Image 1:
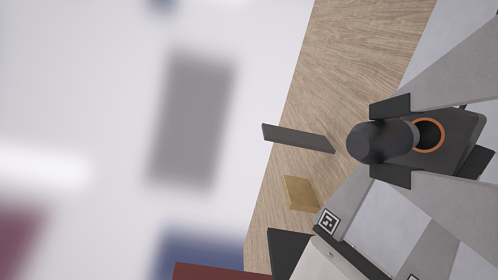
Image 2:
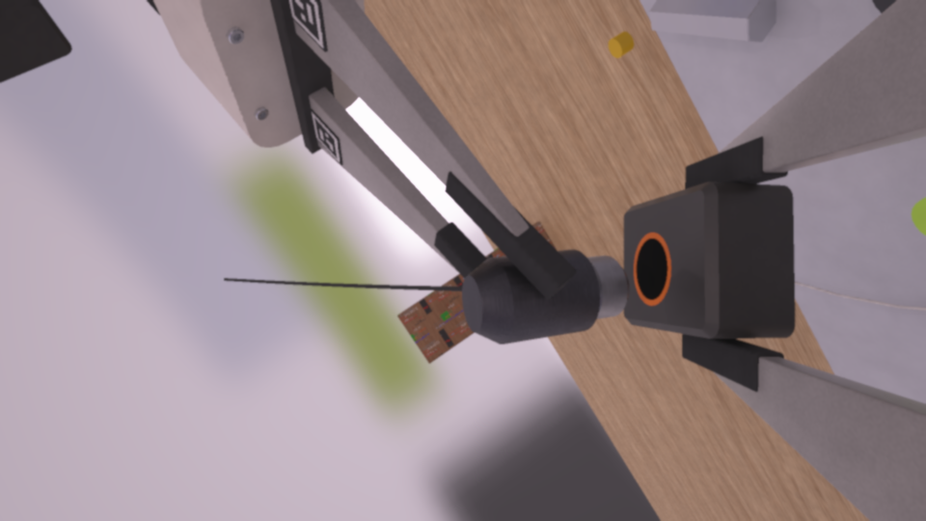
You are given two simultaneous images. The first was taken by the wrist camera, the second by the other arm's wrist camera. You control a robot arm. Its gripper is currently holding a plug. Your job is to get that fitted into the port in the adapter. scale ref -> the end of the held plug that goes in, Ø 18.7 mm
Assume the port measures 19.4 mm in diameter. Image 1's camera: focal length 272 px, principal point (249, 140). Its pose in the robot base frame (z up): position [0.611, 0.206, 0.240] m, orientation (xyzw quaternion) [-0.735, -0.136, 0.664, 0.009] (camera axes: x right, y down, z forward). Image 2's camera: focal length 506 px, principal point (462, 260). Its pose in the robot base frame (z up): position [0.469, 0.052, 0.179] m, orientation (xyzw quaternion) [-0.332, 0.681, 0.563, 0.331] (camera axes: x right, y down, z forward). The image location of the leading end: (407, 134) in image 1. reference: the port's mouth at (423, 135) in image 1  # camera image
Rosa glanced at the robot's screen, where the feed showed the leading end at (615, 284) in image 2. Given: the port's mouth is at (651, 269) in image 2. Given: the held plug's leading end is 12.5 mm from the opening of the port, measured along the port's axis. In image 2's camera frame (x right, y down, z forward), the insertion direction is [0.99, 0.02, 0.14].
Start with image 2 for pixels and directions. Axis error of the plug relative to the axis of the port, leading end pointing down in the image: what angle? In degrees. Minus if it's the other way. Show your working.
Leading end at (615, 284)
30 mm back along its center line: (527, 296)
If it were straight, that would be at (520, 283)
The difference has a component of 12.4 px down in the image
At about 3.43 px/mm, that's 12.4 / 3.43 = 3.6 mm
Its back end leans asin(3.6 / 30) = 7° that way, so its leading end points up in the image
=> -7
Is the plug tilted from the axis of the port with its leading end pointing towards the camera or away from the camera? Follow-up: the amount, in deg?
11° away
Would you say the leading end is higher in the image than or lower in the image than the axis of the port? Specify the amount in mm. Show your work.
Leading end at (615, 284), port at (651, 269)
Gap along the axis ≈ 12.5 mm
Pushed straight in, it lands at (654, 285)
Its miss has a component of 16.4 px down in the image
Scale that way ≈ 3.22 px/mm
Offset = 16.4 / 3.22 = 5.1 mm
=> 5.1 mm lower
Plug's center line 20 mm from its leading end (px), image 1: (387, 138)
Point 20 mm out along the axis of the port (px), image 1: (411, 134)
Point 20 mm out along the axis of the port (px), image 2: (590, 267)
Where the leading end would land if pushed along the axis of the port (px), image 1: (414, 134)
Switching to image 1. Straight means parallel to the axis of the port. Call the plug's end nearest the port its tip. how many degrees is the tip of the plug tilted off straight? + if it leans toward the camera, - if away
+10°
